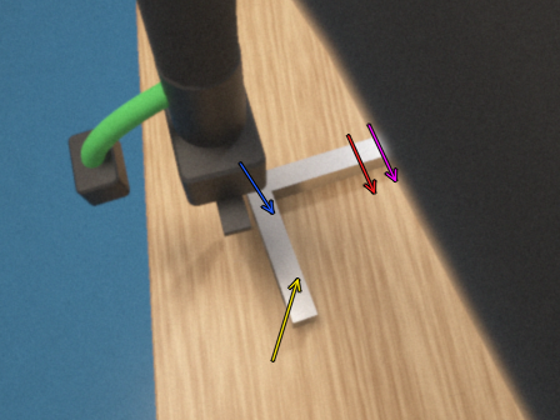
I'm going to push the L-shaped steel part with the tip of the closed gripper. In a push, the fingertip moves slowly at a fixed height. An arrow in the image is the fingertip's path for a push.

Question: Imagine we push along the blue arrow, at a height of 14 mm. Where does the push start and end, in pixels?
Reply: From (240, 163) to (272, 212)

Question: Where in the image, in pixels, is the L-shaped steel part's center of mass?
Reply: (312, 202)

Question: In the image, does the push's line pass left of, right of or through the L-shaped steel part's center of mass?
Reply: Left of it

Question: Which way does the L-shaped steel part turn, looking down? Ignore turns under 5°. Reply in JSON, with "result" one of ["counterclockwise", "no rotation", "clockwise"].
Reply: {"result": "counterclockwise"}
